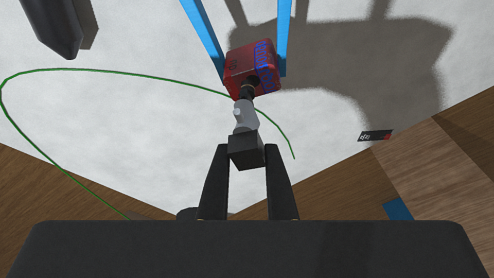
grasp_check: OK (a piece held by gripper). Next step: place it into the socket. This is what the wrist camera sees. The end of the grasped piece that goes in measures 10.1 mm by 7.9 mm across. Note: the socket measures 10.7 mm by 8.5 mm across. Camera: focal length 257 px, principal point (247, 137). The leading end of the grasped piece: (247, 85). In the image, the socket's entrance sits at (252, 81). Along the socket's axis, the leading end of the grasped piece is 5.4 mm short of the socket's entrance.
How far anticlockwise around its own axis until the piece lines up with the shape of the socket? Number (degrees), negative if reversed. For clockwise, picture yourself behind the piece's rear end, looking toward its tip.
3.3
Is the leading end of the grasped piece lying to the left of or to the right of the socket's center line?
left
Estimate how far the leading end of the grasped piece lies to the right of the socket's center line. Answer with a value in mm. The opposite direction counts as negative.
-3.5
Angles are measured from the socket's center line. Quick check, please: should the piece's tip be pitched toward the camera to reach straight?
No
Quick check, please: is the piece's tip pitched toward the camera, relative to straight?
Yes
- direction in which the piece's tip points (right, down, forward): [-0.01, -0.78, 0.62]
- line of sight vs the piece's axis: 39.8°
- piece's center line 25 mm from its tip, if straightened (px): (246, 111)
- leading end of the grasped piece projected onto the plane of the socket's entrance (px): (247, 80)
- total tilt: 2.0°
